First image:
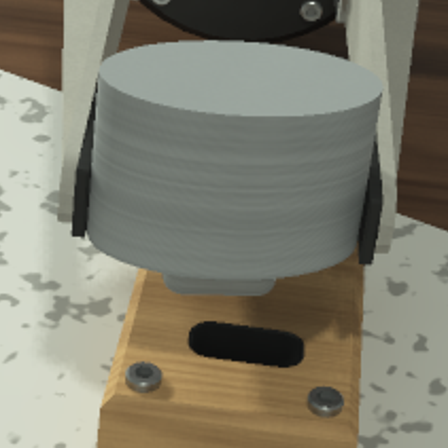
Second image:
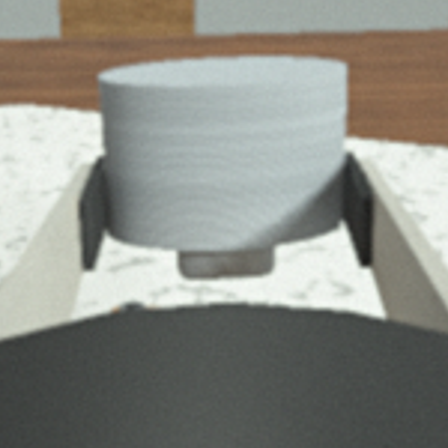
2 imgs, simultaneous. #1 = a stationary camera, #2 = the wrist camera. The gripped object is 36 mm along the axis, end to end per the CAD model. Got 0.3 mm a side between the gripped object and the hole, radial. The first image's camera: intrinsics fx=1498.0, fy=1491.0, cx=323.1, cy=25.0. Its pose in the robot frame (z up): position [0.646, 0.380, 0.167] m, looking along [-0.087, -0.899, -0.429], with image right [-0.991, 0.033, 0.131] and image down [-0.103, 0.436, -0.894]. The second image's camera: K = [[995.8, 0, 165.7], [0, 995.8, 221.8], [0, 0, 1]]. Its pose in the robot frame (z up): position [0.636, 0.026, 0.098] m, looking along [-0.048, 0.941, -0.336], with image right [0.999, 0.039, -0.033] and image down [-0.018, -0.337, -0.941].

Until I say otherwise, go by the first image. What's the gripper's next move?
Twist the gripped object 11° clockwise, as seen from its upper end. Move the gripped object 5.7 mm right and 2.4 mm away from the camera. Then push it straight in.
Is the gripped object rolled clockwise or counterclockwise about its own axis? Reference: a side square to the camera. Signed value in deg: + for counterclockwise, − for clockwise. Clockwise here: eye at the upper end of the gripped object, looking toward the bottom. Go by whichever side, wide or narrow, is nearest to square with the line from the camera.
9
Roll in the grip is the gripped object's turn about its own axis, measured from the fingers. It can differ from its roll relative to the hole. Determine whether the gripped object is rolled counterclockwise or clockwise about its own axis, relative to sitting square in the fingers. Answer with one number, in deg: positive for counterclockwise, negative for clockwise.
8
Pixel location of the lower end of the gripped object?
[218, 280]
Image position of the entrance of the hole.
[246, 344]
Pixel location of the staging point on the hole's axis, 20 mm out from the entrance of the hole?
[260, 240]
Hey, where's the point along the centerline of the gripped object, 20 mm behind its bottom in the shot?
[231, 170]
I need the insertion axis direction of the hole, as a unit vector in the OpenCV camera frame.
[-0.13, 0.89, 0.43]
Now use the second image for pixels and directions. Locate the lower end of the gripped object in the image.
[225, 271]
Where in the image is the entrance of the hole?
[194, 344]
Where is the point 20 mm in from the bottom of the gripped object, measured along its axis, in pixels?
[224, 162]
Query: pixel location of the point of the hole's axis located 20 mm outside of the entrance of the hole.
[191, 240]
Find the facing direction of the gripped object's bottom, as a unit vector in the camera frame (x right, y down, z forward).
[0.03, 0.94, 0.34]
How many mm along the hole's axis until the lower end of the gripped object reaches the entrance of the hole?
13.3 mm
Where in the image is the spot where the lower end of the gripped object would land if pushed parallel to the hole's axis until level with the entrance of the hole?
[226, 338]
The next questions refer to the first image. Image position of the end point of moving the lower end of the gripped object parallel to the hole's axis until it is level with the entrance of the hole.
[209, 349]
